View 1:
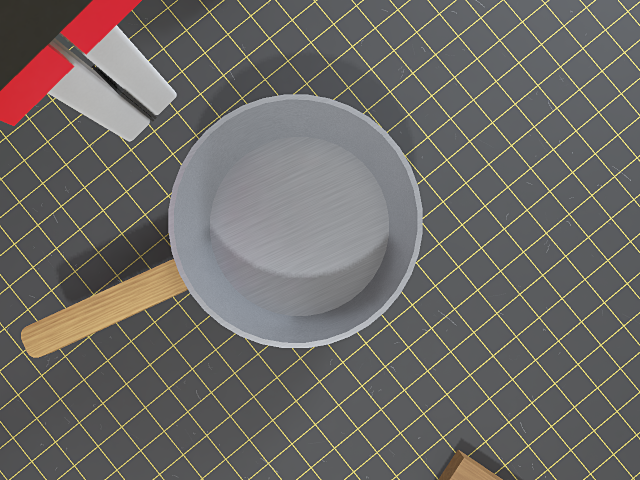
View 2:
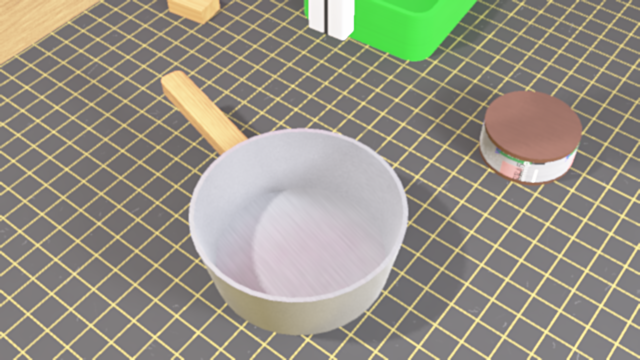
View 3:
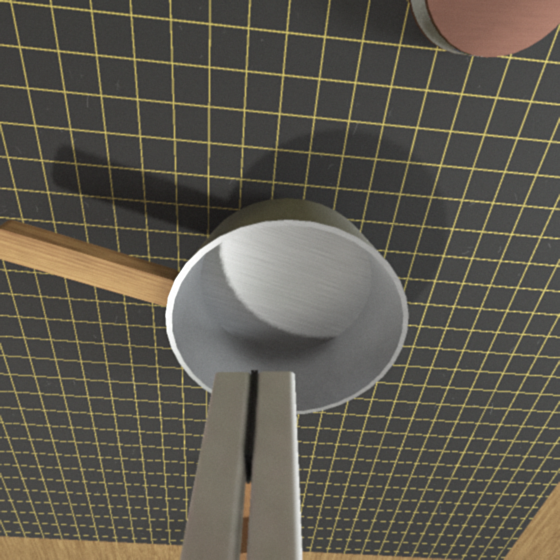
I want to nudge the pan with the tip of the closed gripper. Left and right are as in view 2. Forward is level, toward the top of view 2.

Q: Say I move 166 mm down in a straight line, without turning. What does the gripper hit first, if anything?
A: The pan
